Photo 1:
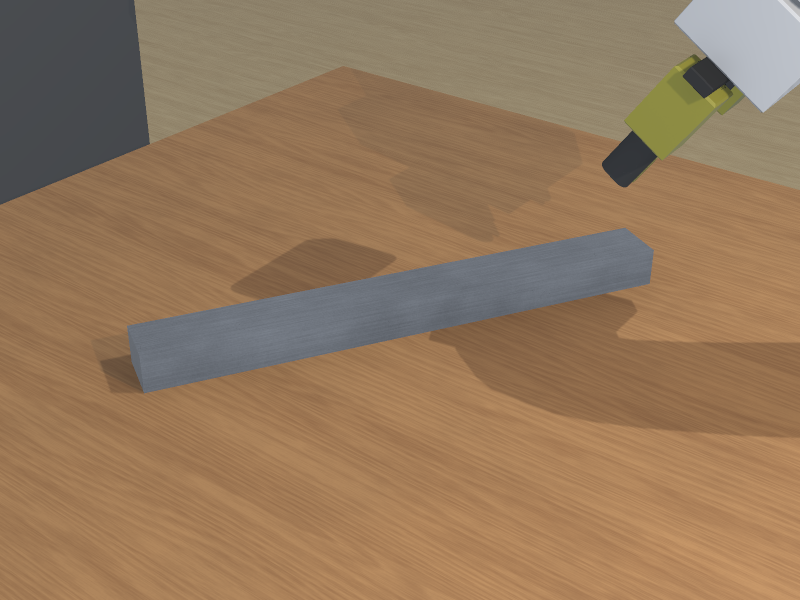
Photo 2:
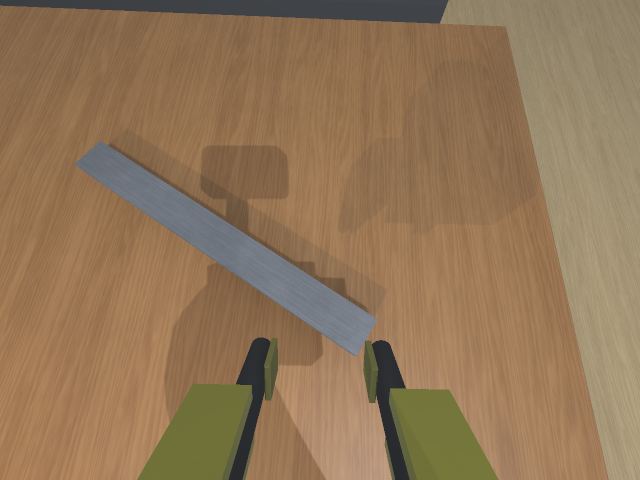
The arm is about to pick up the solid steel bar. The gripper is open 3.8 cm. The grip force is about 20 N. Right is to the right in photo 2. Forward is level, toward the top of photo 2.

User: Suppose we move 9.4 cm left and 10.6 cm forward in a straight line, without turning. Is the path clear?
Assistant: Yes.
